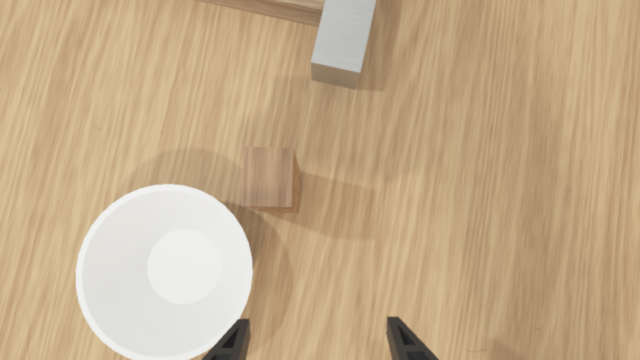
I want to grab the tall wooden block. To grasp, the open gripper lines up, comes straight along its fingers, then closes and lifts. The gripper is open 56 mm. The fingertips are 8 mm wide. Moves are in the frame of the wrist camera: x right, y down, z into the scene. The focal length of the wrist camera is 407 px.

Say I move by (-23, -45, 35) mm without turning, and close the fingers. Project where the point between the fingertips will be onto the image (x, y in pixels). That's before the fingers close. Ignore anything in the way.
(272, 210)

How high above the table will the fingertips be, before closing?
76 mm

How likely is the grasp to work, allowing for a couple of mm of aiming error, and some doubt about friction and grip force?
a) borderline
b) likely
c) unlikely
a
